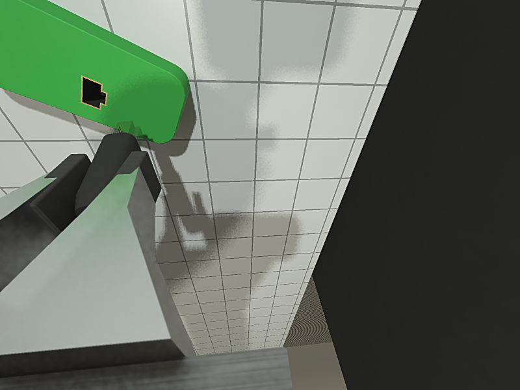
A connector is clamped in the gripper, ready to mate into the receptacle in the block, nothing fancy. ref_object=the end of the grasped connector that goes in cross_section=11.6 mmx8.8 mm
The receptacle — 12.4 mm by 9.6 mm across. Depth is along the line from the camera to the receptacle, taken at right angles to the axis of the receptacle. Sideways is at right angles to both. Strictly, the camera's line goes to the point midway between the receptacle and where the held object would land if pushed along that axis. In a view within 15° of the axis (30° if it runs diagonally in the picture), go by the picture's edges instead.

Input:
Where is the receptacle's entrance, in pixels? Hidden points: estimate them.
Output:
[91, 93]
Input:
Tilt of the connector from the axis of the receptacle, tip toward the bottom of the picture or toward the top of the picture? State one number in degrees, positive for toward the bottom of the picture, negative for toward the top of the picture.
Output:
-8
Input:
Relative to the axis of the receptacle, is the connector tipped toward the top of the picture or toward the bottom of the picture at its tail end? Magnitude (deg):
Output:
8° down
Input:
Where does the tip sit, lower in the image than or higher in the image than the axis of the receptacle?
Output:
Lower
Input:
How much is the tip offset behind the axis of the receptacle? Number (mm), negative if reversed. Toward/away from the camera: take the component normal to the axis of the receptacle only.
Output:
-4.0
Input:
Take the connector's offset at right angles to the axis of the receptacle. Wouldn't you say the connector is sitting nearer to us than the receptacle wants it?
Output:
Yes
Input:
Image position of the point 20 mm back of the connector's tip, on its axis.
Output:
[122, 155]
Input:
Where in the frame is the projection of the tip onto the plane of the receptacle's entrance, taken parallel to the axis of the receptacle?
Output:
[136, 123]
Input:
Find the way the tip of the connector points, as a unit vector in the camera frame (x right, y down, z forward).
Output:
[-0.24, -0.70, 0.67]
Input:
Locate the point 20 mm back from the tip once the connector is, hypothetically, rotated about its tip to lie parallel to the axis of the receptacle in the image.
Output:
[114, 152]
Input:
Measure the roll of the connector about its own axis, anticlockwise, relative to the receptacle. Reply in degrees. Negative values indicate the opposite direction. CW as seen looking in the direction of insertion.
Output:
28
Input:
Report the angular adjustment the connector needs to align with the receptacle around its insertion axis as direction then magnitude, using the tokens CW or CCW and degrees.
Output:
CW 28
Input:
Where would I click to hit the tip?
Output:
[130, 132]
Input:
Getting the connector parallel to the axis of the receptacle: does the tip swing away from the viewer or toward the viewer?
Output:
Toward
